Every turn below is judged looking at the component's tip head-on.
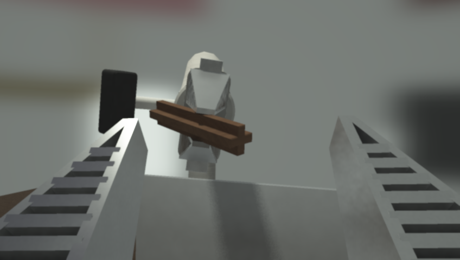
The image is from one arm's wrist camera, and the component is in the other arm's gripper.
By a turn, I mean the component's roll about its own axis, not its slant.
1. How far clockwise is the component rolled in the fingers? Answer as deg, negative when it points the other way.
-11
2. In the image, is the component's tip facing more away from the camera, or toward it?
toward
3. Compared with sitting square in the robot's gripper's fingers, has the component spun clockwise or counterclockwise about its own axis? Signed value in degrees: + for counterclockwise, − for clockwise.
+11
